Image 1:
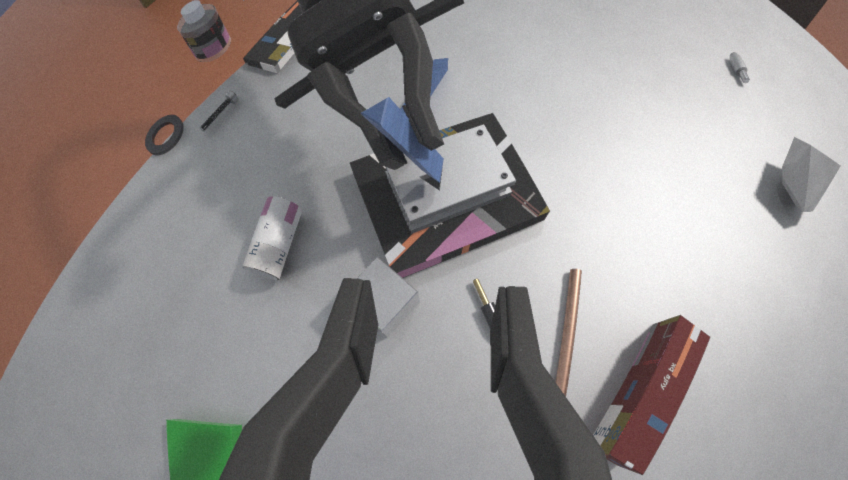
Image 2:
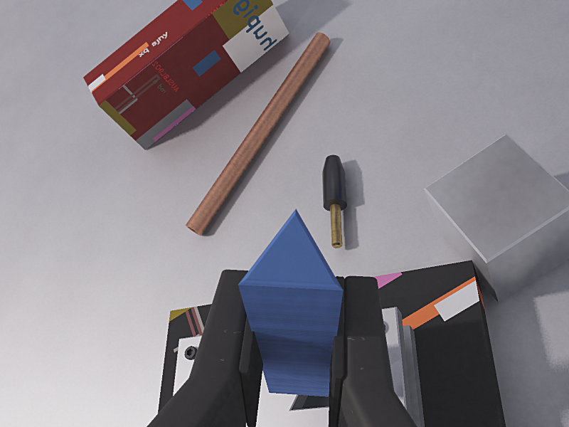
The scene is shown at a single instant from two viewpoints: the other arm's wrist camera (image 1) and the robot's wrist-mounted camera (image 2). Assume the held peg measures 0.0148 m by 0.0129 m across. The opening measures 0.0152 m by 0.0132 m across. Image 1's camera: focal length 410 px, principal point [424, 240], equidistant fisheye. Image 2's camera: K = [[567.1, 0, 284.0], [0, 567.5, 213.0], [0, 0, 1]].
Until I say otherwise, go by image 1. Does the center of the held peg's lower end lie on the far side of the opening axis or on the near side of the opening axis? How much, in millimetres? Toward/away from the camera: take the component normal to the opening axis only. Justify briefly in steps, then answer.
Image 1: tip at [435, 170], opening at [433, 178]
Image 2: tip at [299, 378], opening at [316, 390]
Let g be the gap along the axis, d the offset away from image 1's camera, and s the offset to the right in image 1
s ≈ 1.1 mm
In image 1 it looks 4.3 mm out along the axis: 0.47 g + 0.88 d = 4.3
In image 2 it looks -0.2 mm across the axis (down is positive): 0.98 d + 0.21 s = -0.2
Solving: g = 10.0 mm, d = -0.4 mm
=> 0.4 mm to the near side

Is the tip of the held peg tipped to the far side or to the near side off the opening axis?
far side

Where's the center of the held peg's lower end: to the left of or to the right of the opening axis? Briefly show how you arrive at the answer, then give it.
Tip at [435, 170], opening at [433, 178]
Gap along the axis ≈ 9.9 mm
Pushed straight in, it lands at [435, 179]
Its miss has a component of 1.8 px right
Scale that way ≈ 1.66 px/mm
Offset = 1.8 / 1.66 = 1.1 mm
=> right

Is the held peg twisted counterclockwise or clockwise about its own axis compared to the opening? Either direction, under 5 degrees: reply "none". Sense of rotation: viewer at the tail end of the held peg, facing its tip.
none

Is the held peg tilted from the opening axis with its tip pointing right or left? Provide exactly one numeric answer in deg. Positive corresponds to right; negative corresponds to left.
21

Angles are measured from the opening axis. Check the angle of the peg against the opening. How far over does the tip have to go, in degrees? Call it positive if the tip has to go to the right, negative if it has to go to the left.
-21°
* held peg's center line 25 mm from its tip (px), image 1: [418, 153]
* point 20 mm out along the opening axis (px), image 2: [286, 370]
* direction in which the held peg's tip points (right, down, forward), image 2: [0.04, 0.49, 0.87]
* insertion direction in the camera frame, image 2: [0.40, 0.48, 0.78]
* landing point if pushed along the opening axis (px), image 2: [313, 387]

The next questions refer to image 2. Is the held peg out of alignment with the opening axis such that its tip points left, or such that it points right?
left

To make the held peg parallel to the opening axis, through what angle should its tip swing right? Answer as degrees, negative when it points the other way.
22

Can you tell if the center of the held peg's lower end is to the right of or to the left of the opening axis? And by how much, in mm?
0.8 mm left

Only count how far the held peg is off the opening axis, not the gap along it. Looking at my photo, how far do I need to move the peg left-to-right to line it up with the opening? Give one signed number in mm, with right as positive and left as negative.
+0.8 mm
